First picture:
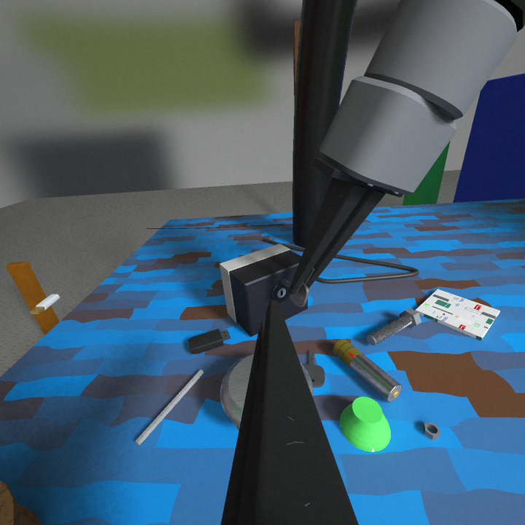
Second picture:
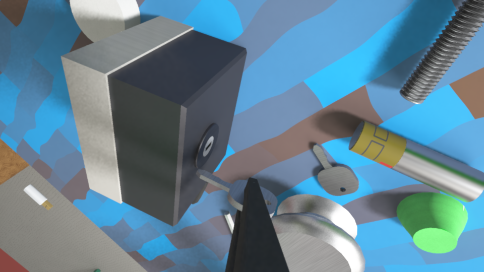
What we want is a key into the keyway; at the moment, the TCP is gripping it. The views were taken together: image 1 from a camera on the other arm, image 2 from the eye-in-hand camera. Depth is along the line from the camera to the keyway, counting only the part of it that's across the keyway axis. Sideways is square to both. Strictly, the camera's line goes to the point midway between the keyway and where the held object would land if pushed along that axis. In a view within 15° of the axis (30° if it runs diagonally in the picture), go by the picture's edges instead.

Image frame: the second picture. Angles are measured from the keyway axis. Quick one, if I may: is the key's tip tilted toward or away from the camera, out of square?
Toward

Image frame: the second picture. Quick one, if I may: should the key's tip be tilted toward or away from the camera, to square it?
Away

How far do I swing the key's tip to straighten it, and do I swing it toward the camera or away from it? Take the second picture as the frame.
3°, away from the camera

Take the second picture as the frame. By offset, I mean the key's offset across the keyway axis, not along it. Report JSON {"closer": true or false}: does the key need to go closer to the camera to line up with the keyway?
{"closer": false}

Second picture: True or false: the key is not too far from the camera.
True

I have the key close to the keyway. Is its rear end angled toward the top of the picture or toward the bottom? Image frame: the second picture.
Bottom

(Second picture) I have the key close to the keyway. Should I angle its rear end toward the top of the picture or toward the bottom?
Top

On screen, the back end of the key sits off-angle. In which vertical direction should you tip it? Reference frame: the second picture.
Up

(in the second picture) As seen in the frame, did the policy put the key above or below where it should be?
Below
